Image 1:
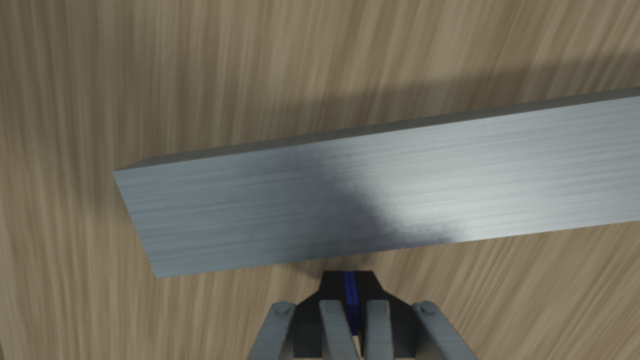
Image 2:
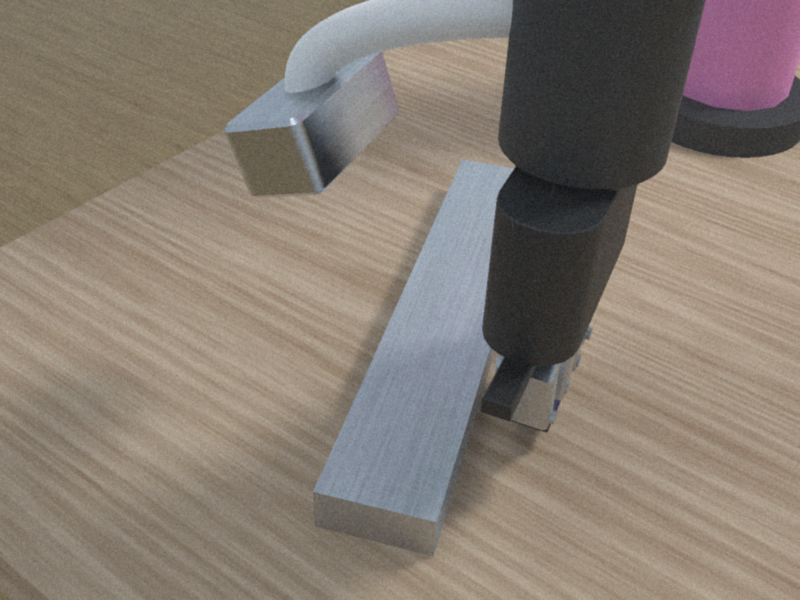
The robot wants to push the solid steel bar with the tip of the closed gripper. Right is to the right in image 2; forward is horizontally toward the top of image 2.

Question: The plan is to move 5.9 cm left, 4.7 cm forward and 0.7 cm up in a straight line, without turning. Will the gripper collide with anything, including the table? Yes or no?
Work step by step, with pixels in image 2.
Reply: Path of the gripper's tip: [535, 408] to [371, 303]
Height above the table: 0.8 cm to 1.5 cm
After 1.3 cm, a finger hits the solid steel bar at [476, 389].
Answer: Yes
